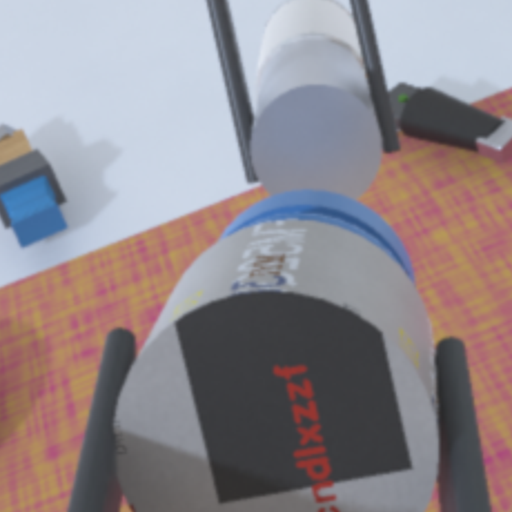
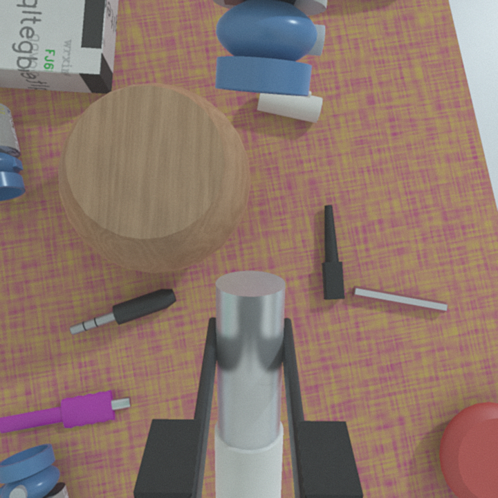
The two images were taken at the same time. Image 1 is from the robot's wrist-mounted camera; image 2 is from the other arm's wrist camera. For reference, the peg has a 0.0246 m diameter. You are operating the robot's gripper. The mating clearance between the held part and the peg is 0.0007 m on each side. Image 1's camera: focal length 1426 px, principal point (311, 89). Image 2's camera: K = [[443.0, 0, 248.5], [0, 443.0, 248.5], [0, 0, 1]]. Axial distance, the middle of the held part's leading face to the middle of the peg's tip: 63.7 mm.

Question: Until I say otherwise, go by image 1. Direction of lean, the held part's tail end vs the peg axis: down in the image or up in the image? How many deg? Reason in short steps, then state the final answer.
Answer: Leading end at (310, 291)
50 mm back along its center line: (278, 432)
If it were straight, that would be at (313, 435)
The difference has a component of 3.0 px up in the image
At about 8.66 px/mm, that's 3.0 / 8.66 = 0.3 mm
Its tail end leans asin(0.3 / 50) = 0° that way
Answer: 0°
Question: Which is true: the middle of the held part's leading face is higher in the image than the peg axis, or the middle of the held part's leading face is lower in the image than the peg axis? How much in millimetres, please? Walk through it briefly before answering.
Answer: Leading end at (310, 291), peg at (316, 149)
Gap along the axis ≈ 63.7 mm
Pushed straight on, it lands at (308, 185)
Its miss has a component of 35.9 px down in the image
Scale that way ≈ 5.22 px/mm
Offset = 35.9 / 5.22 = 6.9 mm
Answer: lower, 6.9 mm
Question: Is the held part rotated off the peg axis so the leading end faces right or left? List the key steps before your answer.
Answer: Leading end at (310, 291)
50 mm back along its center line: (278, 432)
If it were straight, that would be at (313, 435)
The difference has a component of 35.3 px left
At about 9.19 px/mm, that's 35.3 / 9.19 = 3.8 mm
Its tail end leans asin(3.8 / 50) = 4° that way, so its leading end points right
Answer: right
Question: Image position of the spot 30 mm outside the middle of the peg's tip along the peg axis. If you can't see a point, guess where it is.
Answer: (318, 188)
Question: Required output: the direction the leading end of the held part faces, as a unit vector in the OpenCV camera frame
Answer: [0.07, -0.17, 0.98]
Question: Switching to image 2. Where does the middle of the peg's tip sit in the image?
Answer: (250, 282)
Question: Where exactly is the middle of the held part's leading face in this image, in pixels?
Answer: (261, 92)
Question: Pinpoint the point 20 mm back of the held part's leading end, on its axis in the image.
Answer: (267, 24)
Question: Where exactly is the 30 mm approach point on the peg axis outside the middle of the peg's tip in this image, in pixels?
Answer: (251, 198)
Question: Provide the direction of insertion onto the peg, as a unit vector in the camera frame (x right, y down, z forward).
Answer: [-0.01, 0.96, 0.30]
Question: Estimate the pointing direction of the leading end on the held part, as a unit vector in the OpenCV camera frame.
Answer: [-0.08, 0.94, 0.32]
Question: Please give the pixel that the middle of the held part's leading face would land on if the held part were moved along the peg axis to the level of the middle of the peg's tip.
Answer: (258, 276)
